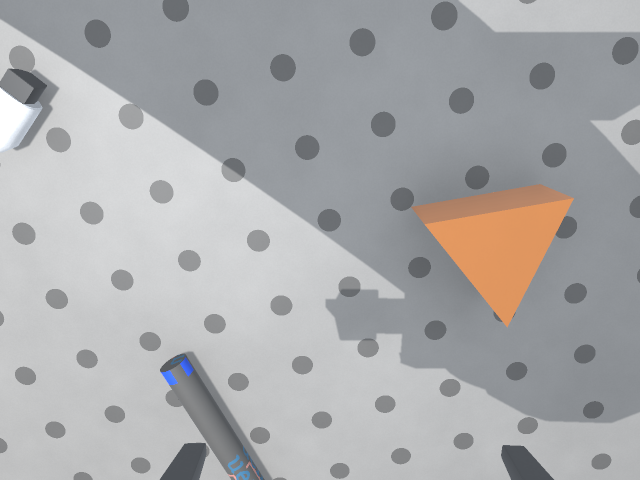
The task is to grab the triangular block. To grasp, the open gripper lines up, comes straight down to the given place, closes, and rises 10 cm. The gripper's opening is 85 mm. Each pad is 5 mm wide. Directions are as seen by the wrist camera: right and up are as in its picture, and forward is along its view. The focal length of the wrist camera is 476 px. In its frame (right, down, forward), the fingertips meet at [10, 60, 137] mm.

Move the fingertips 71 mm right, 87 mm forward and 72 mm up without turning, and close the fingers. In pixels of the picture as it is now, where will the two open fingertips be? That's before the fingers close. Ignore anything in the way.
[401, 214] and [582, 215]

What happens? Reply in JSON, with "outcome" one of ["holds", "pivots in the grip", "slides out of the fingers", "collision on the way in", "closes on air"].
{"outcome": "holds"}
